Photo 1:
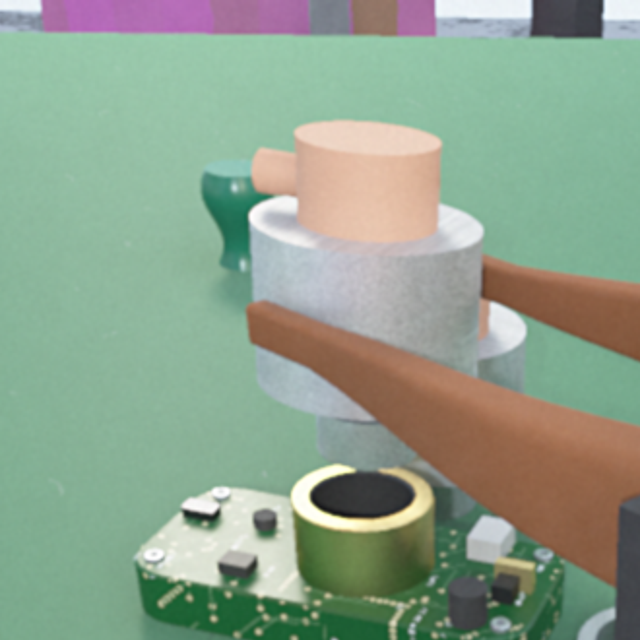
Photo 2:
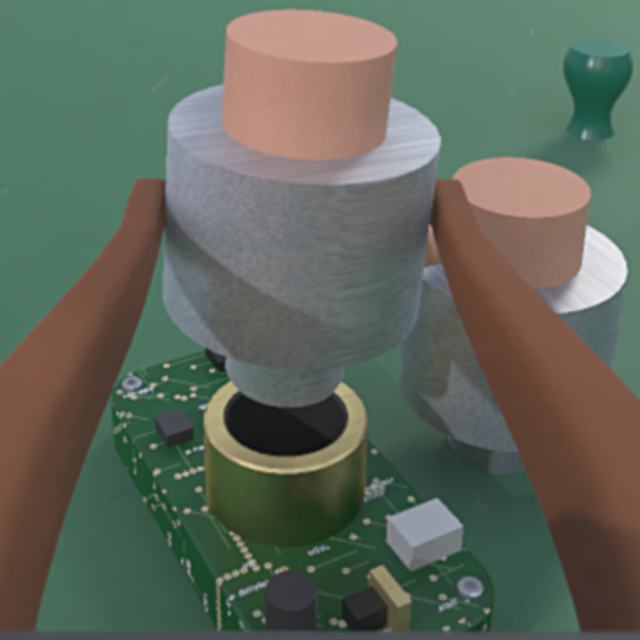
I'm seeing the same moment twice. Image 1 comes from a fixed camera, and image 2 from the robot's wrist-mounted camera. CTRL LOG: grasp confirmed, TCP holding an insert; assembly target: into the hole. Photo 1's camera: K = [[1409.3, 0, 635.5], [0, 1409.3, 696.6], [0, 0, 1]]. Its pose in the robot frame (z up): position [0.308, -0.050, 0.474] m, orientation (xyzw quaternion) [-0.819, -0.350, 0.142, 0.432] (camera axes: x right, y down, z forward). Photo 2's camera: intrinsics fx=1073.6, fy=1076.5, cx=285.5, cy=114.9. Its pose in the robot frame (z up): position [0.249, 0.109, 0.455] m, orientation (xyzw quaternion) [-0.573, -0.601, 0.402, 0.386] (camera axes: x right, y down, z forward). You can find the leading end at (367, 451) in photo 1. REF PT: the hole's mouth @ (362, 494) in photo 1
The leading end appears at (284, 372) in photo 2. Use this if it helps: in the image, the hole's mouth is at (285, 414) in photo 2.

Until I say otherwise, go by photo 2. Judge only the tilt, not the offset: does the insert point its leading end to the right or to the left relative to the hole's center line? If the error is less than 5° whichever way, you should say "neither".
neither
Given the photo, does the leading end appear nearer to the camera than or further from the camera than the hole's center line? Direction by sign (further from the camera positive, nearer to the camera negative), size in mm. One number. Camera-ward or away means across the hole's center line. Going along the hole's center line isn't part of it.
-2.7
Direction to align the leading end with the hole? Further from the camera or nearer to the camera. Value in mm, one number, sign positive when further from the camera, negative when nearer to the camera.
2.7
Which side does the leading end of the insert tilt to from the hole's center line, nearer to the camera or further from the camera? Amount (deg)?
1° nearer
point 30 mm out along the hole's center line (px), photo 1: (355, 355)
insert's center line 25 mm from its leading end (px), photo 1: (368, 328)
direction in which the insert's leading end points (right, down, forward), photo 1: [-0.10, 0.84, 0.54]
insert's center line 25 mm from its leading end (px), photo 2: (295, 240)
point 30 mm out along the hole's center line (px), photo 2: (286, 264)
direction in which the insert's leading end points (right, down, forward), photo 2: [-0.07, 0.93, 0.37]
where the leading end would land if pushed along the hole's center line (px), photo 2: (284, 425)
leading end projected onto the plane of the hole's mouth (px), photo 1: (370, 500)
